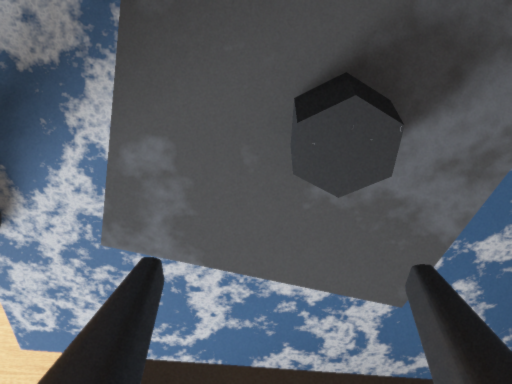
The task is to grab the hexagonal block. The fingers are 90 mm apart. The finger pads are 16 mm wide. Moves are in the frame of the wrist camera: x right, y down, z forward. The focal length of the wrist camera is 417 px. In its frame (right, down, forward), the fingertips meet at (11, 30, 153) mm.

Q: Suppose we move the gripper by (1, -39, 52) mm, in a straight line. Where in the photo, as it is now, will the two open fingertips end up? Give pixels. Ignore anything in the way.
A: (189, 170) and (371, 175)

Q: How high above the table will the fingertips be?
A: 64 mm

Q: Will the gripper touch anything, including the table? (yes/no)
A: no

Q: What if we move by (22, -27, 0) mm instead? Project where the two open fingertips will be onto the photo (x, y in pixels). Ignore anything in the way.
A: (221, 197) and (467, 203)

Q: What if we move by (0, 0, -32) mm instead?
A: (138, 290) and (448, 298)

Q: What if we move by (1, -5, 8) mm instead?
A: (169, 252) and (401, 258)
